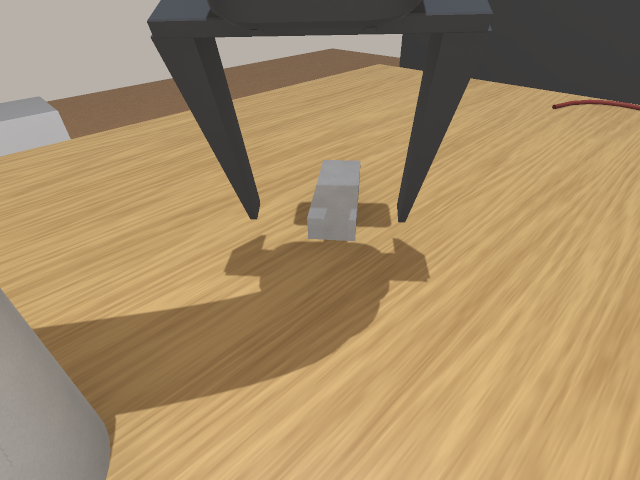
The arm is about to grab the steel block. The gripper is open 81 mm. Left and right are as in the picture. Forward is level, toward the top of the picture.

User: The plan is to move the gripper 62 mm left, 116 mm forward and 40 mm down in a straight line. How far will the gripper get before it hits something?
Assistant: About 43 mm
